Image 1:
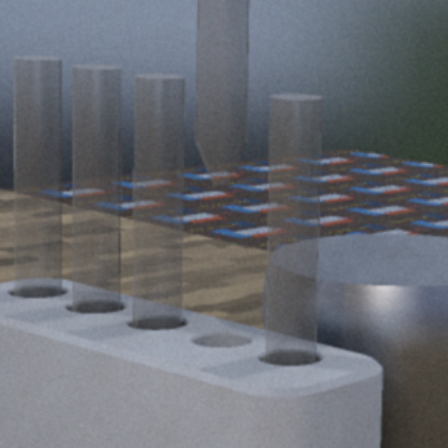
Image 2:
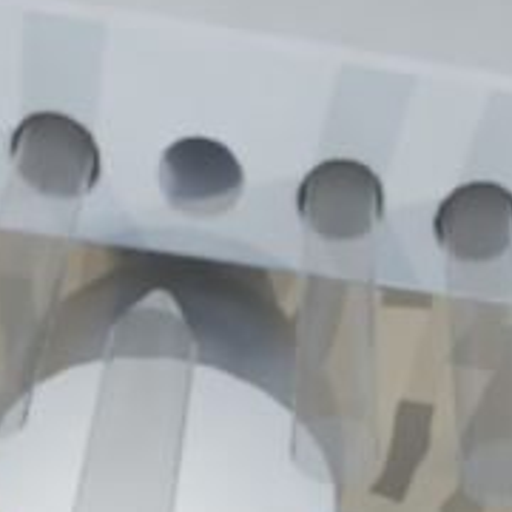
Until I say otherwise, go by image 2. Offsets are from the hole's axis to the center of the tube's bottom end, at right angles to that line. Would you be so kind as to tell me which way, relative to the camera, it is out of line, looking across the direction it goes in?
Toward the camera

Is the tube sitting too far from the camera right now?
No

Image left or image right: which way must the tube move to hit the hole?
Image right
